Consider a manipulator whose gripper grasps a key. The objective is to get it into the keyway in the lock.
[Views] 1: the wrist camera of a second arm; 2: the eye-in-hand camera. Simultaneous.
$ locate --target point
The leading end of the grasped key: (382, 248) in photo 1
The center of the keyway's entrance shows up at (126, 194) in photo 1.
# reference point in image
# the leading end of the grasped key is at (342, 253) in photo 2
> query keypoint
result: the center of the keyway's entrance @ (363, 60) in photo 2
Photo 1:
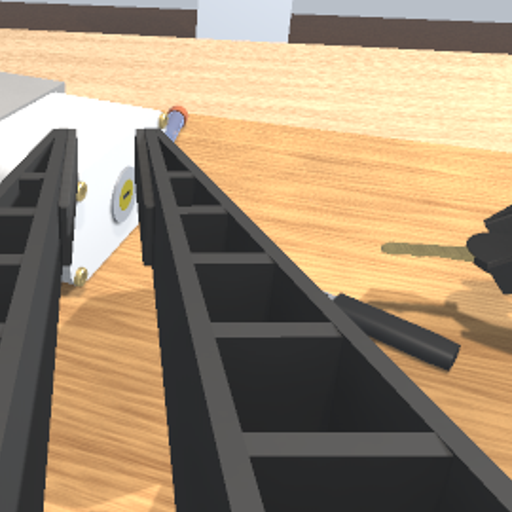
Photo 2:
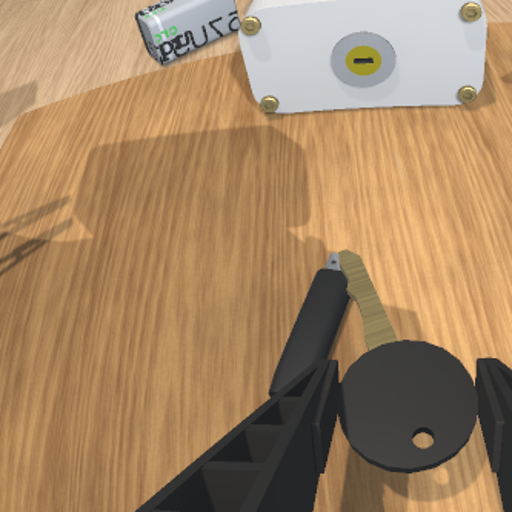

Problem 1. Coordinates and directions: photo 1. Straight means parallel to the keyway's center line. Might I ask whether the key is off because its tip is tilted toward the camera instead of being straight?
Yes

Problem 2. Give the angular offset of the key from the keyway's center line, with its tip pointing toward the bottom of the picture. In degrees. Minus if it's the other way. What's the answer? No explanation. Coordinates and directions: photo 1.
10

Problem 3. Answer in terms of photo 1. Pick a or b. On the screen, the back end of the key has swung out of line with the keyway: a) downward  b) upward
b

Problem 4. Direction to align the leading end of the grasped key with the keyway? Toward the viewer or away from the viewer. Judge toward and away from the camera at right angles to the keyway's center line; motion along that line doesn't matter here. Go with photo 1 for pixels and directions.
Away

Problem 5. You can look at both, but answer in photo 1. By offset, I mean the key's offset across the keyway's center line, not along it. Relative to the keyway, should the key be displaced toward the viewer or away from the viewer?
Away from the viewer
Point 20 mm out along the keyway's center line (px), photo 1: (175, 206)
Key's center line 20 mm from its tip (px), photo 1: (448, 253)
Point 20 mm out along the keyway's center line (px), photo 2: (360, 91)
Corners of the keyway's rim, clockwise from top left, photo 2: (353, 58), (373, 57), (373, 63), (354, 64)
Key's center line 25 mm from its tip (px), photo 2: (381, 343)
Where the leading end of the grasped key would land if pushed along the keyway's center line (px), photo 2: (361, 53)
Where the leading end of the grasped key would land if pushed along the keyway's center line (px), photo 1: (126, 188)

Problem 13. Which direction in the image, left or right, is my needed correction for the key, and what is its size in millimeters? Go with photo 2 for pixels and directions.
Right, 1 mm

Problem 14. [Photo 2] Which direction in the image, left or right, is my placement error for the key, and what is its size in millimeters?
Left, 1 mm

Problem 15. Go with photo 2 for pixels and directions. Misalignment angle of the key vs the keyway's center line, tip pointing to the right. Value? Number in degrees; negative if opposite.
-21

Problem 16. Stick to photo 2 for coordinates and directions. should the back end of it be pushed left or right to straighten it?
left
